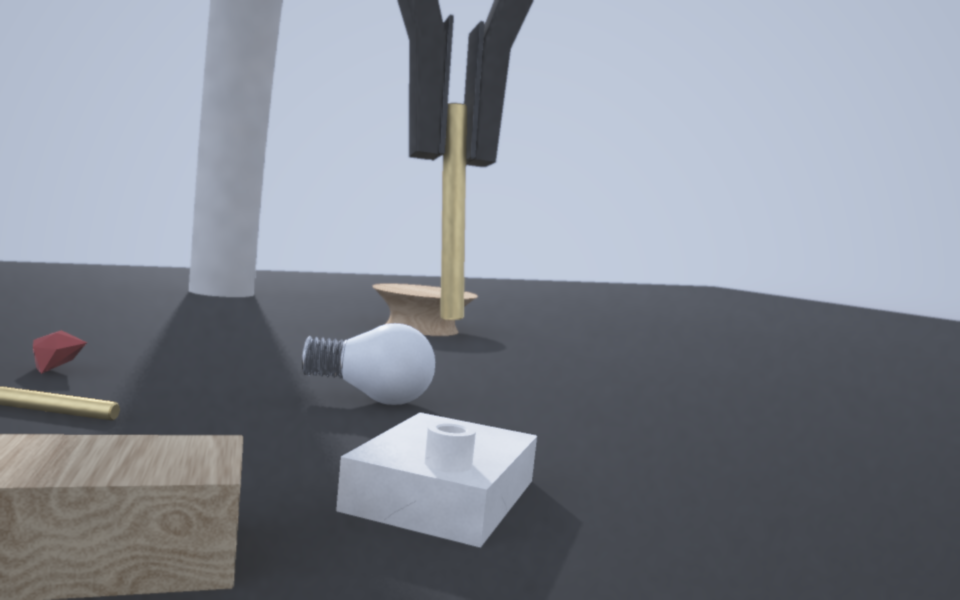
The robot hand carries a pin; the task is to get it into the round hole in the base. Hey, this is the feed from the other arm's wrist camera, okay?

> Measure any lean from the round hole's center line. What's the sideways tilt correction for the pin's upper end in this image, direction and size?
Right, 5.0°
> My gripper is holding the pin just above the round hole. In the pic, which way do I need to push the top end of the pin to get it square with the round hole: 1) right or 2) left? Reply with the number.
1
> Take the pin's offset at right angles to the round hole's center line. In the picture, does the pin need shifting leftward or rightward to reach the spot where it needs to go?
It needs shifting rightward.
